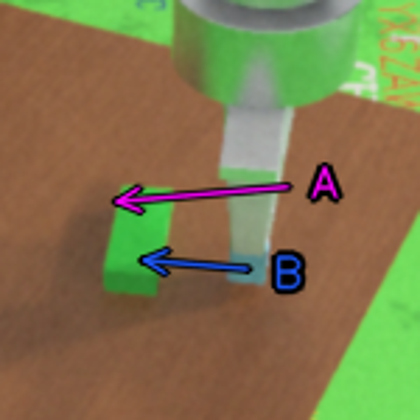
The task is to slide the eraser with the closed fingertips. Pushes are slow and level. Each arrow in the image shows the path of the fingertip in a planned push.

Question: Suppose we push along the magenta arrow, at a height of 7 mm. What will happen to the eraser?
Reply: It slides, and turns counterclockwise by about 45° (seen from above).

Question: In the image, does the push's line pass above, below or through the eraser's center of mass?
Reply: Above it

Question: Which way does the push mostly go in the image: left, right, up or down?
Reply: left

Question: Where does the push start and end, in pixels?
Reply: From (288, 186) to (117, 201)
